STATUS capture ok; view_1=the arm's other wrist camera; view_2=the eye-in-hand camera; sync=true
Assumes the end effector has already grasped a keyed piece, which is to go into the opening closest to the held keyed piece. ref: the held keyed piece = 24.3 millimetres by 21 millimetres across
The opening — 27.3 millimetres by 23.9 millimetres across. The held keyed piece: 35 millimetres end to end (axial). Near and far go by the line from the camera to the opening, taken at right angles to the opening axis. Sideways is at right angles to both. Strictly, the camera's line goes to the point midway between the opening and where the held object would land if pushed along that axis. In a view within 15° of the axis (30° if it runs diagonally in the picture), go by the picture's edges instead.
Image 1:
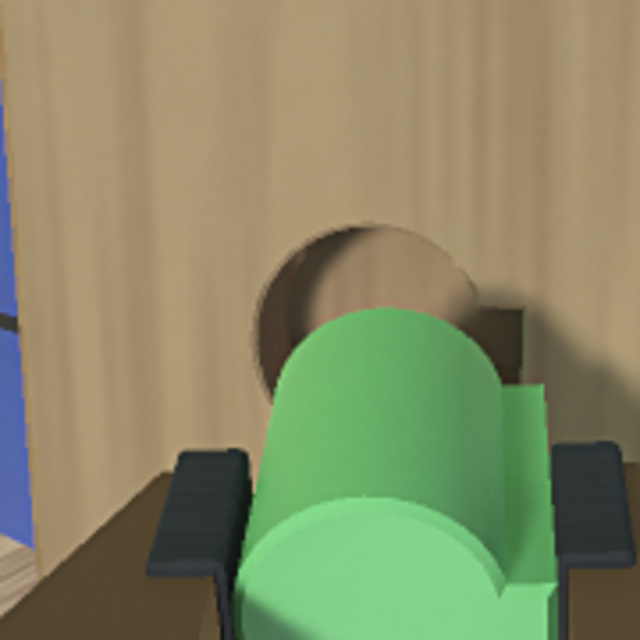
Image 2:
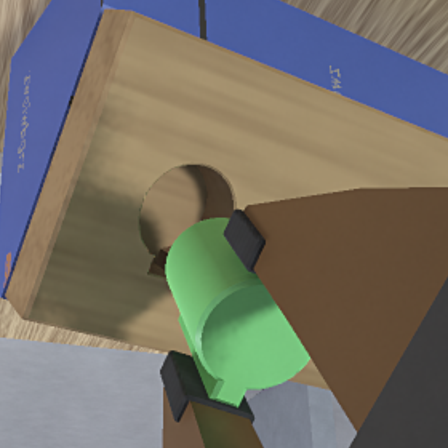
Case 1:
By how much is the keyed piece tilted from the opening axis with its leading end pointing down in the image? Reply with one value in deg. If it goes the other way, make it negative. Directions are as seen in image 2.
-10
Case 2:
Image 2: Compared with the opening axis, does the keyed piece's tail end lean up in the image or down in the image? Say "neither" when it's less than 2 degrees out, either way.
down
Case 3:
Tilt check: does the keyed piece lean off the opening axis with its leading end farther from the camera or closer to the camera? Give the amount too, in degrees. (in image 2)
farther, 13 degrees
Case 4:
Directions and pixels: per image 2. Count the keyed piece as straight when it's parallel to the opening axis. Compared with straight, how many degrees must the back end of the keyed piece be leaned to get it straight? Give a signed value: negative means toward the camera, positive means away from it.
+13°
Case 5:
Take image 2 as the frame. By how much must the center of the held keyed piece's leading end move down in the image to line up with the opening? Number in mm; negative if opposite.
-5.9
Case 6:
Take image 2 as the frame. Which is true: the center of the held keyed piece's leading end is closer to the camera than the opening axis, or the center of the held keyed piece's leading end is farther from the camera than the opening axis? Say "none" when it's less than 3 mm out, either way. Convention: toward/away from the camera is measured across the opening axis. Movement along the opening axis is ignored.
none
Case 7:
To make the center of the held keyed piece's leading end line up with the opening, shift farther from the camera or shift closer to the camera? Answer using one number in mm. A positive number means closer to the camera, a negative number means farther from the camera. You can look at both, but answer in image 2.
-0.6
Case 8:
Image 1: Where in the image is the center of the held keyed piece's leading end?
(390, 410)
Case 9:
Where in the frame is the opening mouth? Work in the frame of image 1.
(371, 346)
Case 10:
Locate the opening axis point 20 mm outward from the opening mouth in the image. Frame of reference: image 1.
(330, 387)
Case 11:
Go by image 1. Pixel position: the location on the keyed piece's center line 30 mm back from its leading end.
(375, 591)
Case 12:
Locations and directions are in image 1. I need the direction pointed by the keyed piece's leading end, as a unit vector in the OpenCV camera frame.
[-0.03, -0.53, 0.84]
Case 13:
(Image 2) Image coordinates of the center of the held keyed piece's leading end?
(215, 264)
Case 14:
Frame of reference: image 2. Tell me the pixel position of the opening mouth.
(188, 216)
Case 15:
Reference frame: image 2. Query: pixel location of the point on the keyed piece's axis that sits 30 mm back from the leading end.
(251, 326)
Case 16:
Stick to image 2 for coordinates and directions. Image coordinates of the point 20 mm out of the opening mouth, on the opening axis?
(232, 241)
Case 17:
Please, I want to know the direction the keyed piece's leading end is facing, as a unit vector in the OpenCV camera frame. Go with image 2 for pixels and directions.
[0.00, -0.37, 0.93]
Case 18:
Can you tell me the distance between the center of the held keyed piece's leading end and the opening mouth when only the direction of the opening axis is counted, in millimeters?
20.4 mm
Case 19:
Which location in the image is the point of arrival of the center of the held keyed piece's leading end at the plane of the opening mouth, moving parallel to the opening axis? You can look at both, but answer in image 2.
(172, 236)
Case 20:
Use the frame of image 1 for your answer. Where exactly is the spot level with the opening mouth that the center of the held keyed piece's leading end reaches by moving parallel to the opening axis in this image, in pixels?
(426, 366)
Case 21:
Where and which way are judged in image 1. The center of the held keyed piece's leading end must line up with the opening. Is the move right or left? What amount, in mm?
left, 5.6 mm
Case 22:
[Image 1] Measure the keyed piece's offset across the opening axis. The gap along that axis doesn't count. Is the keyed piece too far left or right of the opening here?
right
